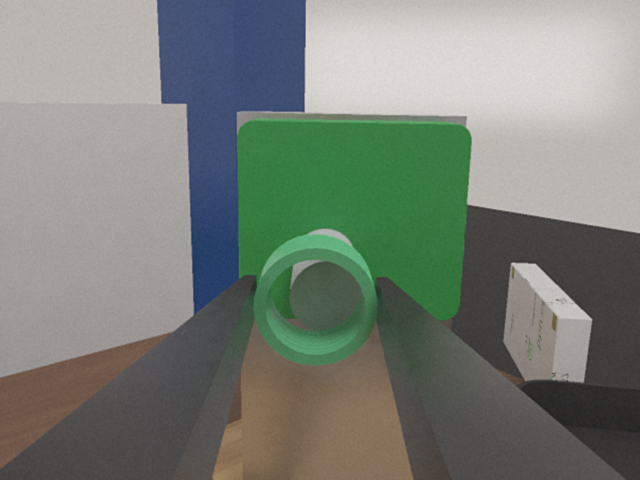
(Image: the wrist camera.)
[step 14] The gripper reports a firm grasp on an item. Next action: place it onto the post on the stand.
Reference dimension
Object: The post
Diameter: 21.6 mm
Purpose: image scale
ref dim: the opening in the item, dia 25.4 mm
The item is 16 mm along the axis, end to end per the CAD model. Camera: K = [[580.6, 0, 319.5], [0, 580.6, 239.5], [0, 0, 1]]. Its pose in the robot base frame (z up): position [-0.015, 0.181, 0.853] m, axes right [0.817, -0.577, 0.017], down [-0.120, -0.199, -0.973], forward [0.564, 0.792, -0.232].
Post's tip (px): (327, 297)
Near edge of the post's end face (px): (326, 261)
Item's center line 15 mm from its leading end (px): (315, 307)
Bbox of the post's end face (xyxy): [289, 261, 365, 333]
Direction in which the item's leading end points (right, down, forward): [0.00, -0.23, 0.97]
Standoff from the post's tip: 1.3 mm
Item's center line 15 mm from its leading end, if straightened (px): (316, 307)
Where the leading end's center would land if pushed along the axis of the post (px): (315, 287)
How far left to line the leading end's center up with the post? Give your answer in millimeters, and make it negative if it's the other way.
-3.2
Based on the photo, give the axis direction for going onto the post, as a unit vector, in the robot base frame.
[0.57, 0.82, 0.00]
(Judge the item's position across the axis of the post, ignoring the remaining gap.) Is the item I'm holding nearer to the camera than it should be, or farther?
It's nearer than it should be.
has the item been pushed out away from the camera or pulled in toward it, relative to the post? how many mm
pulled in toward the camera, 3.3 mm
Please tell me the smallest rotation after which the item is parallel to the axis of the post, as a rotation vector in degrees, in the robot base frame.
[0, 0, 1]
